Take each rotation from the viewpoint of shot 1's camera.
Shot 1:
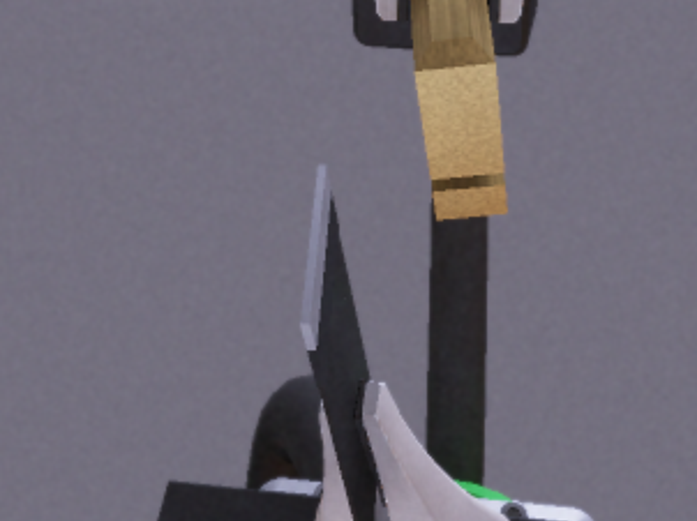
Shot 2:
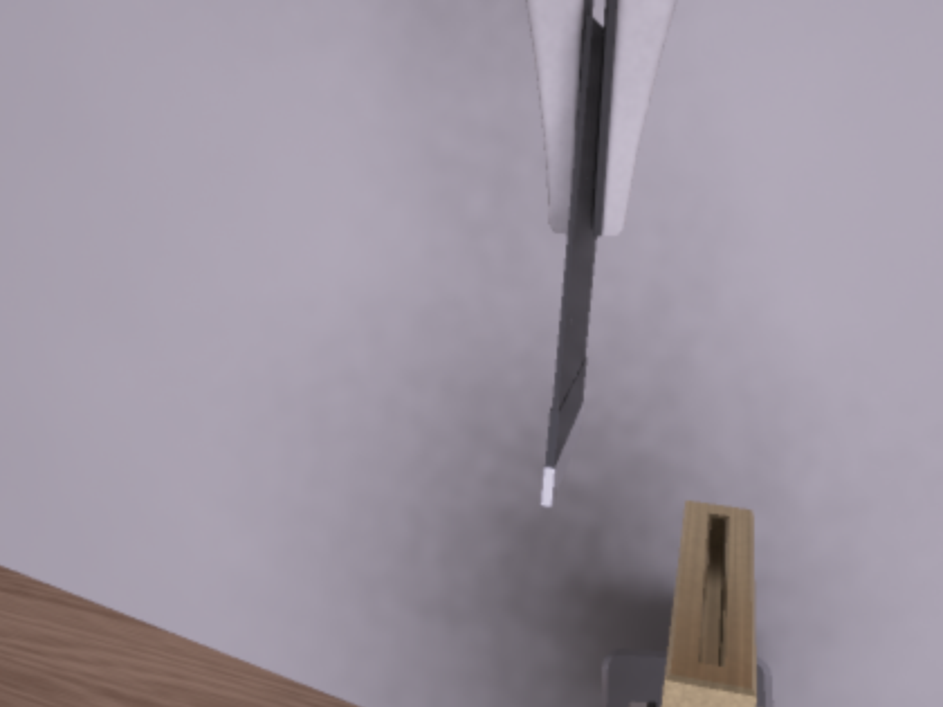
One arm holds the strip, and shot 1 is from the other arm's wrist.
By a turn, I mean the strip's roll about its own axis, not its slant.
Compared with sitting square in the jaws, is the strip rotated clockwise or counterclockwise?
counterclockwise
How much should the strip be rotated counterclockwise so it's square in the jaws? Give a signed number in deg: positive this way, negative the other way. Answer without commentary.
-8
